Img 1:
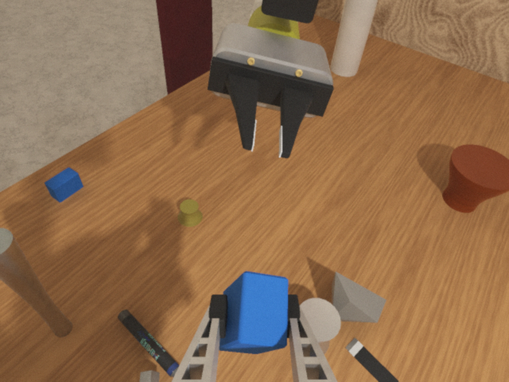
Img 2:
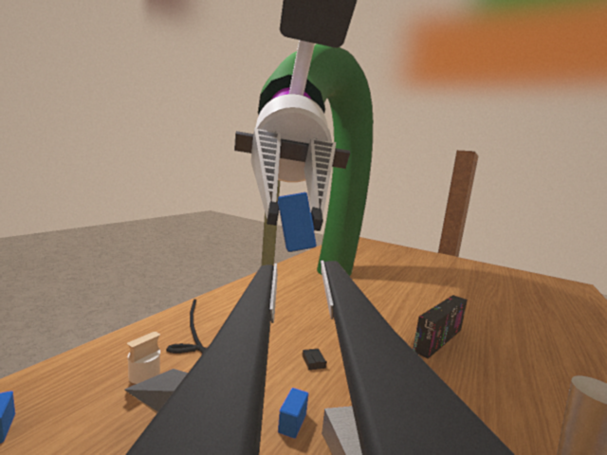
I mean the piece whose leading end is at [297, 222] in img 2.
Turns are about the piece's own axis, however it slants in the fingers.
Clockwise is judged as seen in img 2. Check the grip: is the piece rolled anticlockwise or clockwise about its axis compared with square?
anticlockwise
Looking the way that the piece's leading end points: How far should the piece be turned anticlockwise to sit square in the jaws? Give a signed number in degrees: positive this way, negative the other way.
18
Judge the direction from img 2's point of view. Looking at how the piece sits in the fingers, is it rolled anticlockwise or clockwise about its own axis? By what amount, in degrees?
18° anticlockwise
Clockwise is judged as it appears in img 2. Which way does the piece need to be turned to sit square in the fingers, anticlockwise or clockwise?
clockwise
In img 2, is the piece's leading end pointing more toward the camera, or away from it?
toward
